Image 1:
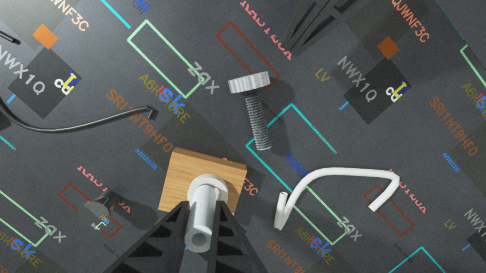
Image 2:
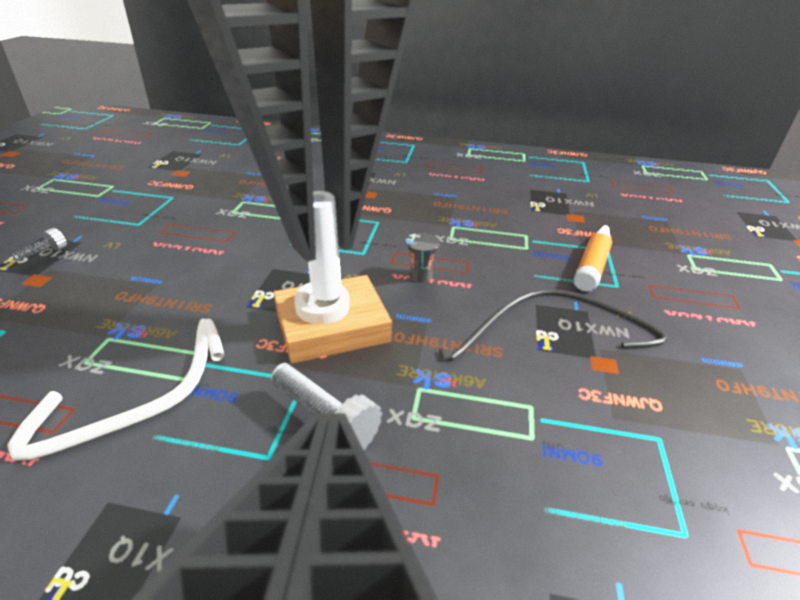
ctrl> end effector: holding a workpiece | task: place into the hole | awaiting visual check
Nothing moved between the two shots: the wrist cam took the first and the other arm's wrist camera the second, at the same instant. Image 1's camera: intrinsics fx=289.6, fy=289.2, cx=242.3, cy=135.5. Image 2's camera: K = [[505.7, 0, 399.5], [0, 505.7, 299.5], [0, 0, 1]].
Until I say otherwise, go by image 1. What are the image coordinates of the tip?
(204, 195)
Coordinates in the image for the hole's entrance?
(207, 196)
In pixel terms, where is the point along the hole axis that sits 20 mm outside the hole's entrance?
(205, 209)
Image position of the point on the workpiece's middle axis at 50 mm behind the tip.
(200, 232)
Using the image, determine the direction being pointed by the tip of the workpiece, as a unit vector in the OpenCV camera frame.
[-0.08, -0.21, 0.98]
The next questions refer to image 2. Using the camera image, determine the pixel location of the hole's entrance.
(321, 296)
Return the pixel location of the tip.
(326, 291)
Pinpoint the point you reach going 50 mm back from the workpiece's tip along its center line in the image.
(319, 211)
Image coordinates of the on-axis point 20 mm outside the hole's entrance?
(319, 266)
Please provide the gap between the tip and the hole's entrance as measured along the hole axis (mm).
4.8 mm
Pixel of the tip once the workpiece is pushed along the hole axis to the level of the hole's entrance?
(326, 298)
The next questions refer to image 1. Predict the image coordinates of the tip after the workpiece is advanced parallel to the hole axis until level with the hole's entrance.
(205, 192)
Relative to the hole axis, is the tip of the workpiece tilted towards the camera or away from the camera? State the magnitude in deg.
Away, 1 degree
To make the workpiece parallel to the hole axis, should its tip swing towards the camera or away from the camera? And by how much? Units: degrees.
Towards, 1 degree
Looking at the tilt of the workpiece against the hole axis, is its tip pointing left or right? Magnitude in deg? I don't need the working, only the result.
Left, 1 degree
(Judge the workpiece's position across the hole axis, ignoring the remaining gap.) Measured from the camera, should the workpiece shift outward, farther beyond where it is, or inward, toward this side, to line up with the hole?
Outward
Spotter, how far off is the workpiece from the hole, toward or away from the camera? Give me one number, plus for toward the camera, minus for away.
+2.8 mm
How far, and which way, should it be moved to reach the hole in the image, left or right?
2.2 mm right
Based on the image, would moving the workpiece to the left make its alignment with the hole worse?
Yes
